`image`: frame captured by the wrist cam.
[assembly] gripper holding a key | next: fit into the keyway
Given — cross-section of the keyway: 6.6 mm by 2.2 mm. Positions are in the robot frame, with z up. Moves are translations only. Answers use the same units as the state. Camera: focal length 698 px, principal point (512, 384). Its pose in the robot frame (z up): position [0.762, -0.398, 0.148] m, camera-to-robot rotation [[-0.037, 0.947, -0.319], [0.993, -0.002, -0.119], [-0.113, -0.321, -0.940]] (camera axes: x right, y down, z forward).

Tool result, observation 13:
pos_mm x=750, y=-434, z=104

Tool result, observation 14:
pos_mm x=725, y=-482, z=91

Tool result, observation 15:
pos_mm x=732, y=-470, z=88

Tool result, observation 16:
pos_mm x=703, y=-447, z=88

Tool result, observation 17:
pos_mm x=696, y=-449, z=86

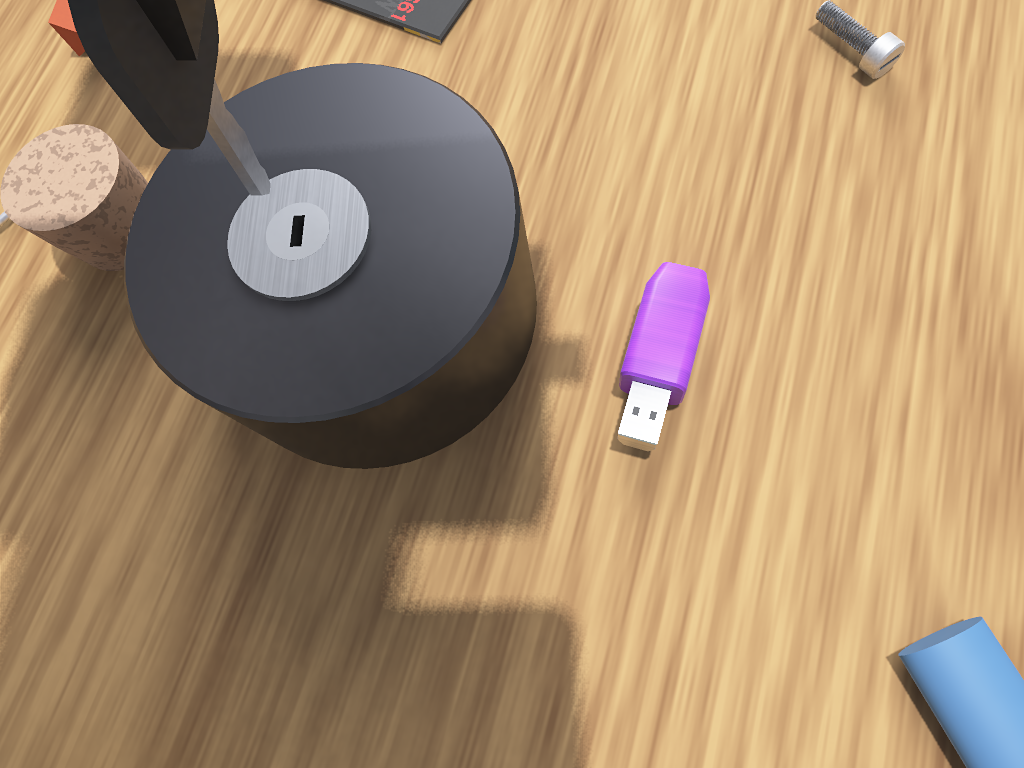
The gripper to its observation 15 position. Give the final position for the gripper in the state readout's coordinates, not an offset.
x=732, y=-470, z=88
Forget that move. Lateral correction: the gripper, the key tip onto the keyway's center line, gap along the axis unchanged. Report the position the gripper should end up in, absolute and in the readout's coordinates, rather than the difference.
x=696, y=-449, z=86
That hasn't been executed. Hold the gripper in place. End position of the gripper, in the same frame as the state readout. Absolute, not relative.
x=696, y=-449, z=86
